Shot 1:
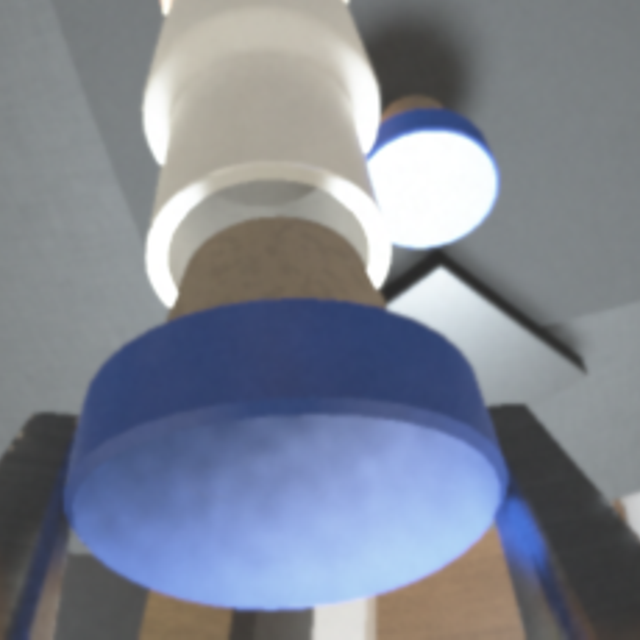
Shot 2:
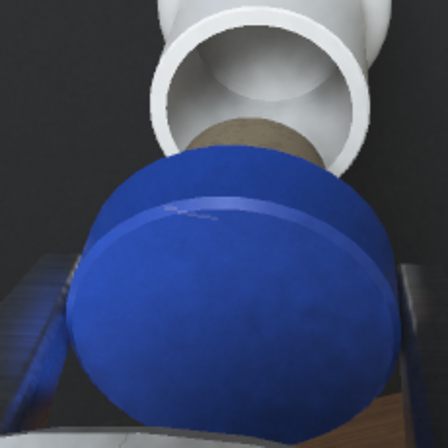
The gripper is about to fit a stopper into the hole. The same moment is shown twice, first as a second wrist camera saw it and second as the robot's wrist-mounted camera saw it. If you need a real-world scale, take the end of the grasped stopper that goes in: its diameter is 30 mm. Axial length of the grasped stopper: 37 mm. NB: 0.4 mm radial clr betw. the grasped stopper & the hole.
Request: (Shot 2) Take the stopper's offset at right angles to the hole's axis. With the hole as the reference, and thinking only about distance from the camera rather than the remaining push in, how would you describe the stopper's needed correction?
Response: Closer to the camera
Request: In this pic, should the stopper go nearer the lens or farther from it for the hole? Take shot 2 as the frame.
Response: Nearer
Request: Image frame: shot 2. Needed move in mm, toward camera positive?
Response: 6 mm
